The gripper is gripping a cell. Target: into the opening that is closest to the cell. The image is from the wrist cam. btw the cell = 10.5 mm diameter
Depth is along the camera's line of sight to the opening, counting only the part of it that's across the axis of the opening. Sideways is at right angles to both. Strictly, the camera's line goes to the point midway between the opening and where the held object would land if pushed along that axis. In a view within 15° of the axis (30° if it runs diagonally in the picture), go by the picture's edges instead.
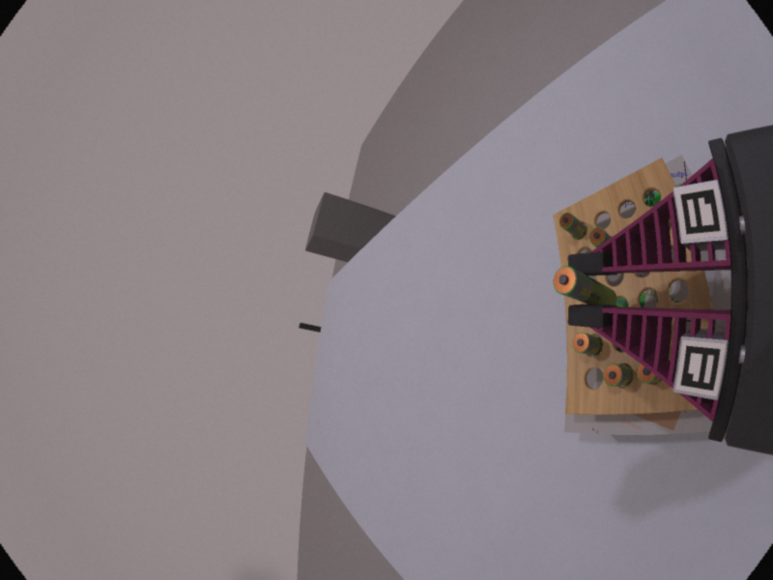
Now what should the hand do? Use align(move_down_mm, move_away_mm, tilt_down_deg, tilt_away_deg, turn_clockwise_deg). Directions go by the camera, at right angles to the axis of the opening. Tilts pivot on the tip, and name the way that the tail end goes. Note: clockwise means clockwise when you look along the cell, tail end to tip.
align(0.4, 1.8, -2, 2, 0)
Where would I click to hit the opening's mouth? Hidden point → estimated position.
(618, 307)
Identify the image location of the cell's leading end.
(607, 299)
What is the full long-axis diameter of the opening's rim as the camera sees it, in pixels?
22 px
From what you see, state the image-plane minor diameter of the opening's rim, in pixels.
19 px
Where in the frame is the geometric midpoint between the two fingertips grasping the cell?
(577, 290)
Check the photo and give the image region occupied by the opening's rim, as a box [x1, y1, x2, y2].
[609, 296, 628, 318]
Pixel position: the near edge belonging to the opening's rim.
(626, 312)
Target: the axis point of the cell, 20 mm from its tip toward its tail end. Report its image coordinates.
(591, 291)
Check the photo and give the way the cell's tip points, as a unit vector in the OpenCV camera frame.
[0.90, 0.18, 0.39]
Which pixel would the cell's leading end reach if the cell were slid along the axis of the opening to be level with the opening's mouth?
(621, 308)
